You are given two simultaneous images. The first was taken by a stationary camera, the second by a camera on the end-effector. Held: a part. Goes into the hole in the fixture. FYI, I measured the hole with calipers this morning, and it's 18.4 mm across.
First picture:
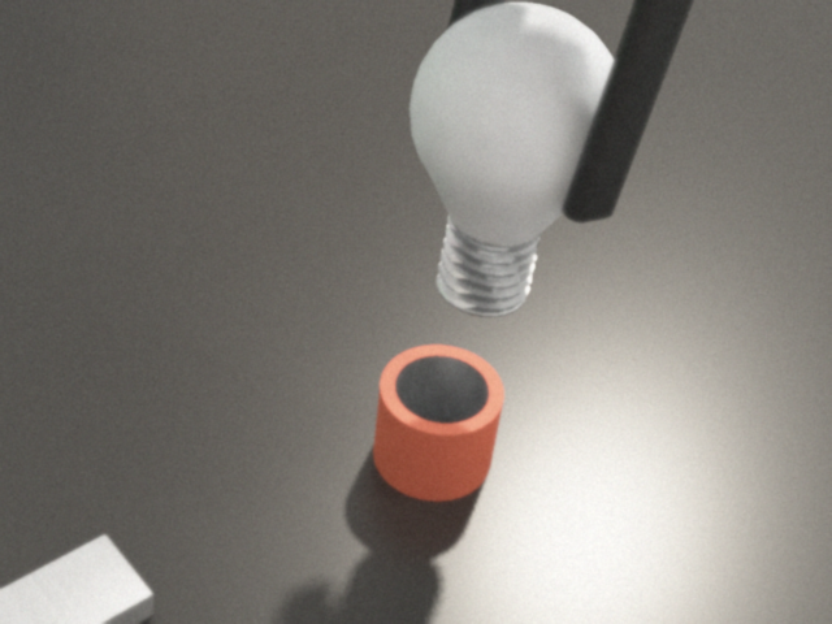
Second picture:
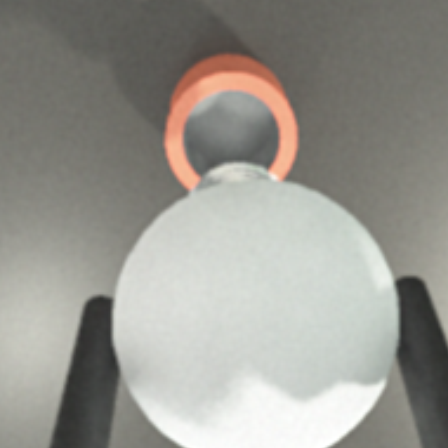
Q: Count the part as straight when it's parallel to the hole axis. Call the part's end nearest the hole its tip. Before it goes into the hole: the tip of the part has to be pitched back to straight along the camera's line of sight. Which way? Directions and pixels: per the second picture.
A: Away from the lens
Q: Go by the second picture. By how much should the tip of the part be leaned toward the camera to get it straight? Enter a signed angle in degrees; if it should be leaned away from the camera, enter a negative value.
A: -3°
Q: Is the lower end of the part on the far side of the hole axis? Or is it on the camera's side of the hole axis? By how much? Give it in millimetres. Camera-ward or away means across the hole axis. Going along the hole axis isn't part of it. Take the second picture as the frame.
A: 5.4 mm to the far side
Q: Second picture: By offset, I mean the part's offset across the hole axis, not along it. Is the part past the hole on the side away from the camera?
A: Yes
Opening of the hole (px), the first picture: [442, 388]
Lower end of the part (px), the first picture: [481, 290]
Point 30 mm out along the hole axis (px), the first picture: [459, 271]
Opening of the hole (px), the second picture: [231, 140]
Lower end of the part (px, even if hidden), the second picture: [236, 210]
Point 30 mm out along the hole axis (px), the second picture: [236, 190]
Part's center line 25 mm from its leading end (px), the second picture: [247, 278]
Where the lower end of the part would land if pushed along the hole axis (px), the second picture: [232, 169]
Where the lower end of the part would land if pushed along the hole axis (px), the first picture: [466, 380]
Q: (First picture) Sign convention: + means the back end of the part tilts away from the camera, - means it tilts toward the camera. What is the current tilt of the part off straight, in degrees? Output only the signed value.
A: +3
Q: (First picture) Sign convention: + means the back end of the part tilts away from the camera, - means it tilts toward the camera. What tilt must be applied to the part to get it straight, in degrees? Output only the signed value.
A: -3
